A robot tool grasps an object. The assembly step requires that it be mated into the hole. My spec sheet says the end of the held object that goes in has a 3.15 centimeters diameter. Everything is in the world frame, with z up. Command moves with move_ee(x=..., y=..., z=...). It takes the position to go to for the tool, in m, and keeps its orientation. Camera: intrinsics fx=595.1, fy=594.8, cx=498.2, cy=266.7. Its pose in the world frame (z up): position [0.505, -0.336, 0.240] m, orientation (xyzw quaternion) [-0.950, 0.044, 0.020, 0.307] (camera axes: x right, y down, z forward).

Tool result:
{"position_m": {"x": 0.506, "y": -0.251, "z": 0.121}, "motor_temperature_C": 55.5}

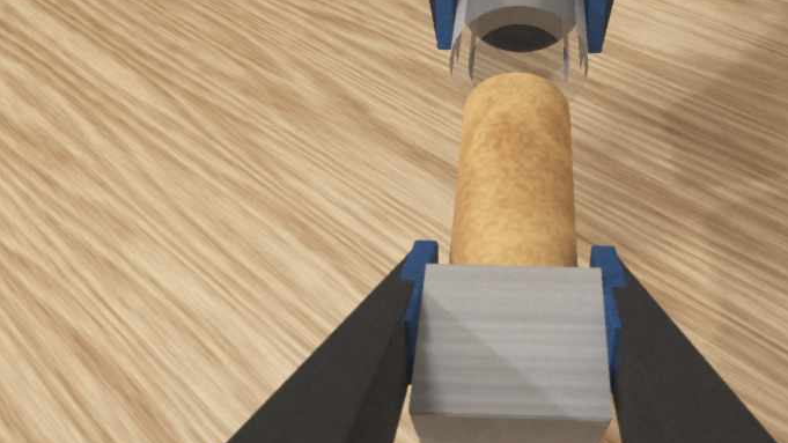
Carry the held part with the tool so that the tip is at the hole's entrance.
move_ee(x=0.509, y=-0.230, z=0.122)
